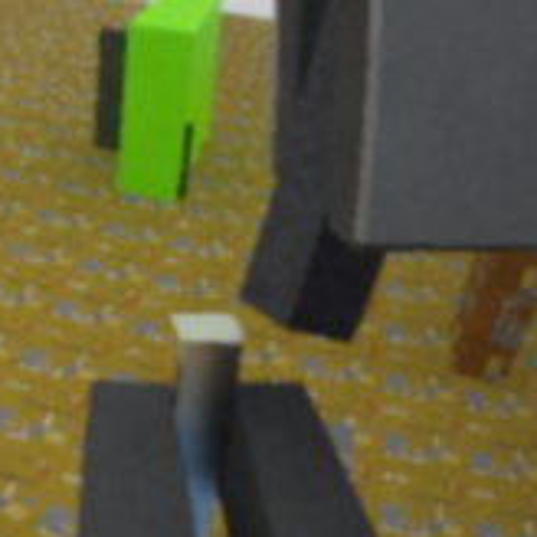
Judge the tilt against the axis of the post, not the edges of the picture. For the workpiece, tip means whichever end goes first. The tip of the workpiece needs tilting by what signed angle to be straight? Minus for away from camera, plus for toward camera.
-4°

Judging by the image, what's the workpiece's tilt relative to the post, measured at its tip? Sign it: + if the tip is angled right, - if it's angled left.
-11°

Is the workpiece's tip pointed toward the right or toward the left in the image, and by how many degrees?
Toward the left, 11°

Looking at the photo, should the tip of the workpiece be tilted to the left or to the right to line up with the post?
To the right.

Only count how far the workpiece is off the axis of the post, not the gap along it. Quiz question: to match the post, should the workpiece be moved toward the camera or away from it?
Toward it

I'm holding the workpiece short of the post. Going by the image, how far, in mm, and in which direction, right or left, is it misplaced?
8.9 mm, right

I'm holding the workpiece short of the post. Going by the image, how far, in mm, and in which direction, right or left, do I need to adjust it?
8.9 mm, left

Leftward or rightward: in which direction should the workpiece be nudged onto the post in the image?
Leftward
